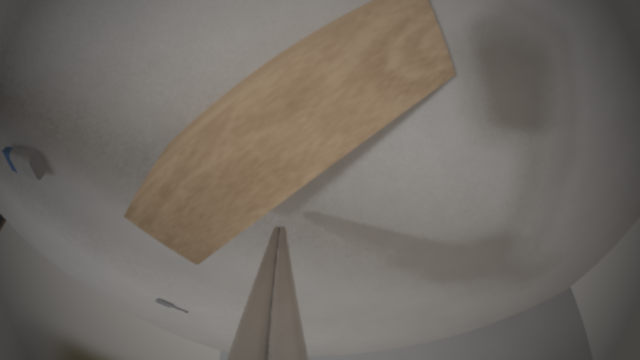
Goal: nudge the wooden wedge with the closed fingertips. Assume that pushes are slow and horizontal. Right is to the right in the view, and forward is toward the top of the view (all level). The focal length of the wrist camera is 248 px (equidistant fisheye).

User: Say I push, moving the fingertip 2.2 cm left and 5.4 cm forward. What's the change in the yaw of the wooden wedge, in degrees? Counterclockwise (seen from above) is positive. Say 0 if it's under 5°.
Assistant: -32

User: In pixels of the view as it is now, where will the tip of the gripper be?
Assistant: [197, 129]

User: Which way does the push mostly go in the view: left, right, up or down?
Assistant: up

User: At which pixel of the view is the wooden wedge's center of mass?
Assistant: [249, 146]

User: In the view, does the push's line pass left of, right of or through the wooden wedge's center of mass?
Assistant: Left of it
